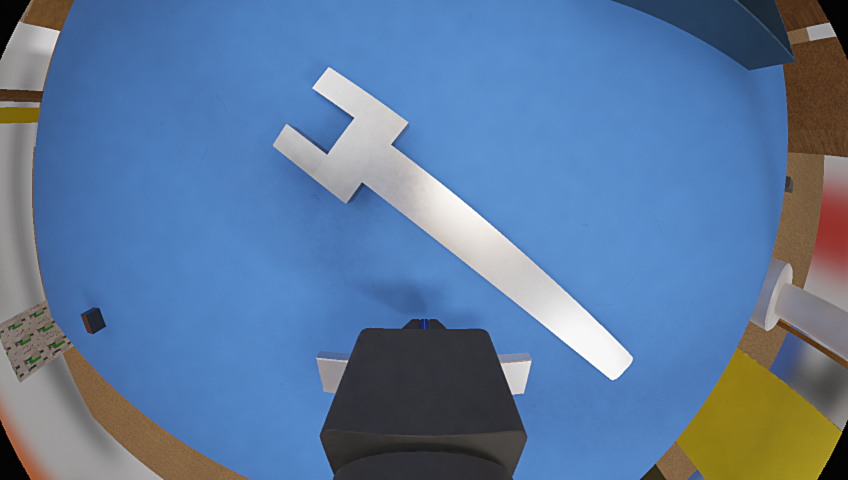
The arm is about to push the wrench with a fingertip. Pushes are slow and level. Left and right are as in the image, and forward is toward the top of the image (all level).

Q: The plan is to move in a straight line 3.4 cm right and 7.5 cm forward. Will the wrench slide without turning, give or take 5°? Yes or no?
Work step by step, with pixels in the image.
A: The push goes from (424, 324) to (493, 185).
In the image, it goes mostly up.
The center of mass is at (486, 249).
The push's line passes left of the center of mass.
Pushing up, left of the center of mass, turns it clockwise.
Answer: No

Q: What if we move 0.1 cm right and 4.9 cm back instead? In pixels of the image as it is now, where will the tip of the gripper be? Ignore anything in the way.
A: (425, 389)
